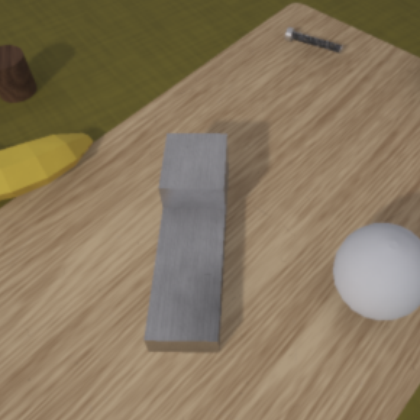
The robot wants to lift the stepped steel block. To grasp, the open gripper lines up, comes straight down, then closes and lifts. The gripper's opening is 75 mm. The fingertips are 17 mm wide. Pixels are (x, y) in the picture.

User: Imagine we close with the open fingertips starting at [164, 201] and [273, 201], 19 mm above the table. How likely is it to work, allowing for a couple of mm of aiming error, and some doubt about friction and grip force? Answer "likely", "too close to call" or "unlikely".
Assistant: too close to call
